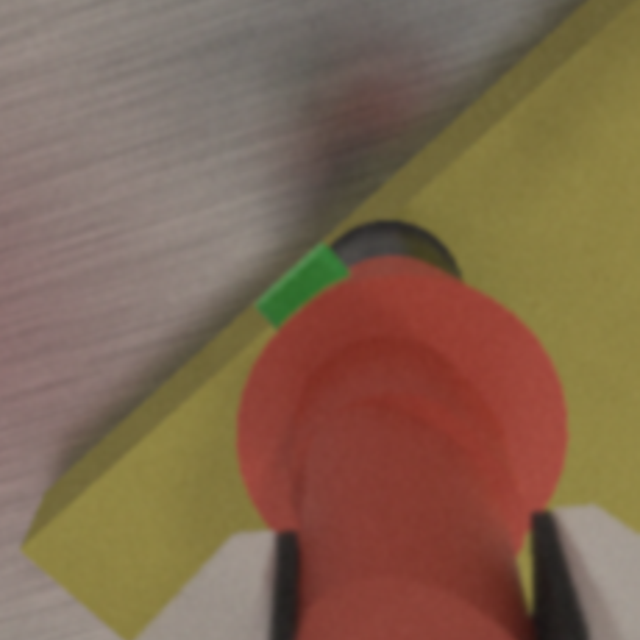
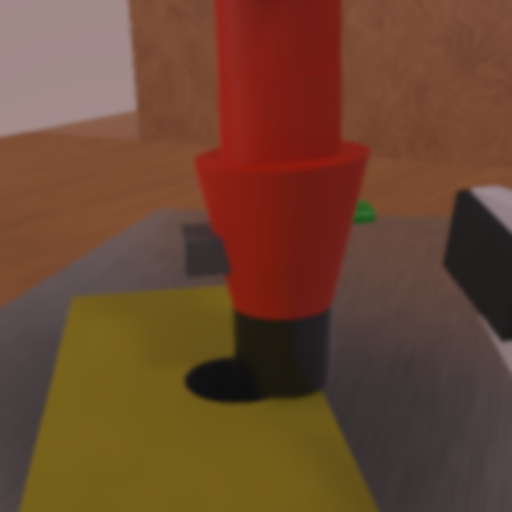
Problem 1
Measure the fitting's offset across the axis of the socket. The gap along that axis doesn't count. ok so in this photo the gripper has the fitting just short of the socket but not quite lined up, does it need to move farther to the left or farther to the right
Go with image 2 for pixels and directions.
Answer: farther to the left

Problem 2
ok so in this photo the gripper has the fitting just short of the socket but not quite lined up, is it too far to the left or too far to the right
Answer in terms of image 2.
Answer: too far to the right

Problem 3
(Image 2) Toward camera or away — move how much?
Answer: 2 mm away from the camera.
